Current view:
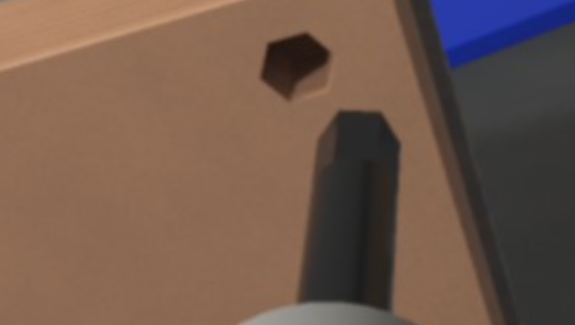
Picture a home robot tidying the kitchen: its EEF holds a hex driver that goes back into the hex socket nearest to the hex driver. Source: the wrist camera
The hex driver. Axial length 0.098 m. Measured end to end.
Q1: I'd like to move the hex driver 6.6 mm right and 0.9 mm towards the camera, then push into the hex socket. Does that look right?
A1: No. That move goes the wrong way. Tilt the hex driver's back end 3.9° right and 2.8° towards the camera, pivoting on its tip. Twist it 18.1° counterclockwise, as seen from its back end. Move the hex driver 6.6 mm left and 0.9 mm towards the camera. Then push it straight in.
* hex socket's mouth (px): [298, 67]
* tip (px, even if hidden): [359, 138]
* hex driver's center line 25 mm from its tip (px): [345, 291]
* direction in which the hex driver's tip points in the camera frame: [0.09, -0.63, 0.77]
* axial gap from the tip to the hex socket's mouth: 14.1 mm
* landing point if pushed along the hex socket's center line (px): [356, 74]
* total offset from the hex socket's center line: 6.7 mm
